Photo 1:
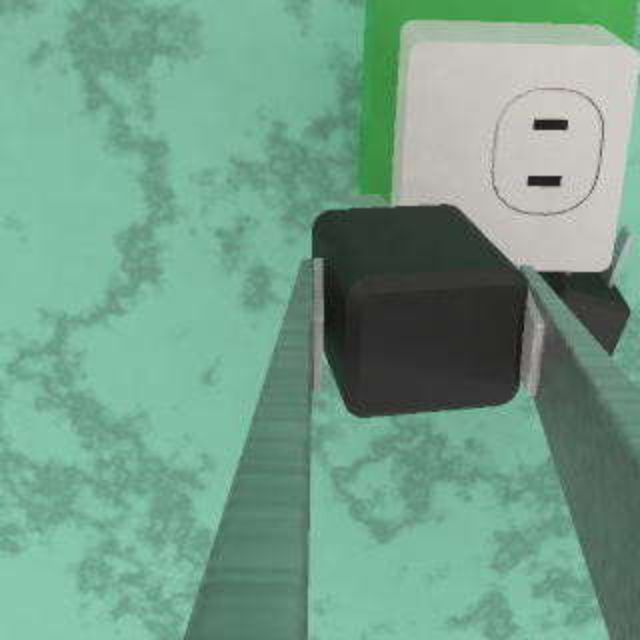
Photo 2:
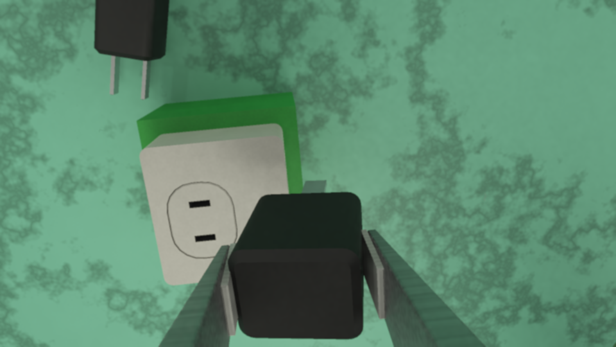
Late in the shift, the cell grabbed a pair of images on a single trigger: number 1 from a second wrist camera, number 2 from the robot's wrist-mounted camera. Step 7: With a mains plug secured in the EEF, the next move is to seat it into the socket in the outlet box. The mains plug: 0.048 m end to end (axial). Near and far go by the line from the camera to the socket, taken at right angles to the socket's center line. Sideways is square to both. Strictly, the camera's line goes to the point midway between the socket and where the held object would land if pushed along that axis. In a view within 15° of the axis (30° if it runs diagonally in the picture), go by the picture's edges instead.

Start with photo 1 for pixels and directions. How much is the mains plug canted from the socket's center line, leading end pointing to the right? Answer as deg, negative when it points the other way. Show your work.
Leading end at (362, 228)
30 mm back along its center line: (405, 295)
If it were straight, that would be at (370, 307)
The difference has a component of 36.1 px to the right
At about 6.14 px/mm, that's 36.1 / 6.14 = 5.9 mm
Its rear end leans asin(5.9 / 30) = 11° that way, so its leading end points to the left
=> -11
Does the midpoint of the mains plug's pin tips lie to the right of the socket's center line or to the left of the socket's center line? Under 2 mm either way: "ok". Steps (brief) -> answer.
Leading end at (362, 228), socket at (547, 153)
Gap along the axis ≈ 18.6 mm
Pushed straight in, it lands at (359, 191)
Its miss has a component of 189.6 px to the left
Scale that way ≈ 4.75 px/mm
Offset = 189.6 / 4.75 = 39.9 mm
=> Left
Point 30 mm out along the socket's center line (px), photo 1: (587, 210)
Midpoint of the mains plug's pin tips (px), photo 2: (317, 201)
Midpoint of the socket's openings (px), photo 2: (202, 221)
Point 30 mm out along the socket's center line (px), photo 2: (185, 263)
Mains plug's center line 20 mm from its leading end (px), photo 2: (310, 234)
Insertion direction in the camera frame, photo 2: [-0.06, -0.29, 0.95]
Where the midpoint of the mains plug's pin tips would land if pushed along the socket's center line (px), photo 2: (313, 182)
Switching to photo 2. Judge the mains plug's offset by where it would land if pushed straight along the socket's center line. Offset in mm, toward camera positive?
18.8 mm
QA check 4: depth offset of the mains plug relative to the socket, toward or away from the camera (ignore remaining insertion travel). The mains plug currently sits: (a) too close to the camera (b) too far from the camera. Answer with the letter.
a
